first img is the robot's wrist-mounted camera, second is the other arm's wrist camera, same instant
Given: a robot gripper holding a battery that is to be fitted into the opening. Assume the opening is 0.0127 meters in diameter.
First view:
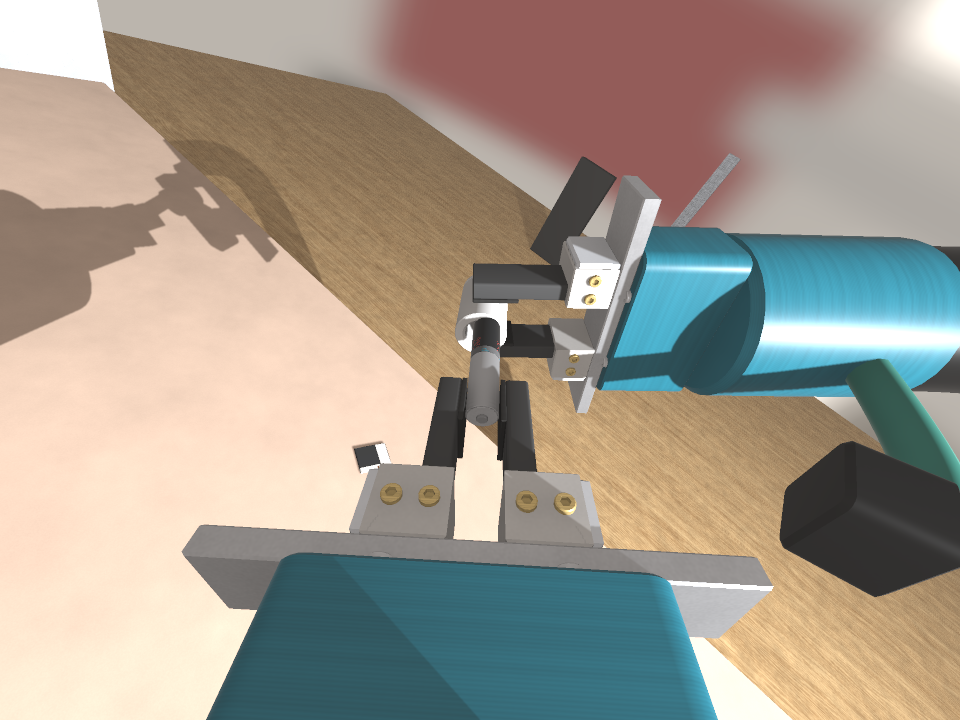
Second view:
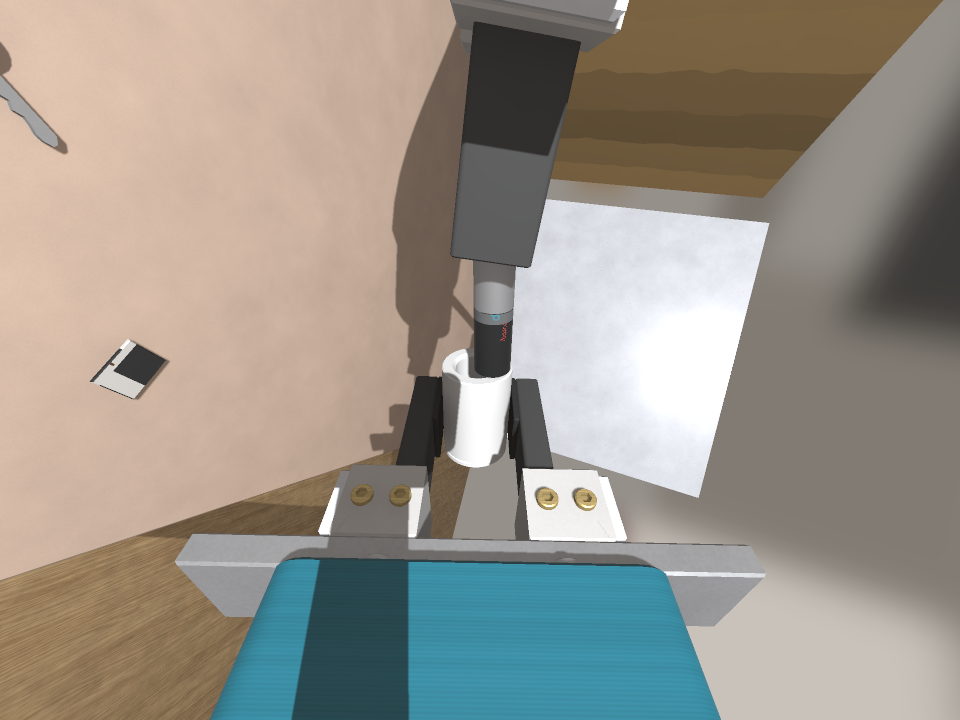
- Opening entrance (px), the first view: (480, 335)
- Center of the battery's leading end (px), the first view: (486, 327)
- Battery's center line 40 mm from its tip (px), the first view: (482, 406)
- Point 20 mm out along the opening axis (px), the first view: (476, 369)
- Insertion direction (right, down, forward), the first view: [0.07, -0.67, 0.74]
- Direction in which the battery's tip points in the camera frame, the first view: [0.05, -0.69, 0.72]
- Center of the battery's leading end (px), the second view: (492, 368)
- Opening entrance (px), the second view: (477, 364)
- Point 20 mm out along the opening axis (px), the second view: (478, 301)
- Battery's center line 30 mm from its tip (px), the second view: (494, 267)
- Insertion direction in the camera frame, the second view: [-0.03, 0.85, 0.52]
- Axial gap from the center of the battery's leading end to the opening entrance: 0.3 mm
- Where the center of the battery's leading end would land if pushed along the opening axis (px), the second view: (492, 369)
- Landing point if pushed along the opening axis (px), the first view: (486, 326)
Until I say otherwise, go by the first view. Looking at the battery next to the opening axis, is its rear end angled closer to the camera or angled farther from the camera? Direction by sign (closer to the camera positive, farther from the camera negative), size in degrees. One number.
-1
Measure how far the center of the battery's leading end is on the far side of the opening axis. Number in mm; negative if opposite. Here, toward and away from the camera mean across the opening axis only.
-4.4
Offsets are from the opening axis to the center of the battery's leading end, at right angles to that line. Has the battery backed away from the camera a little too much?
No
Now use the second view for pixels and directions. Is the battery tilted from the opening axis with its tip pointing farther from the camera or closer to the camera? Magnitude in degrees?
Farther, 1°
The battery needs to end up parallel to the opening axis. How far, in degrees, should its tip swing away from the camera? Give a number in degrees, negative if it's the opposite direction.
-1
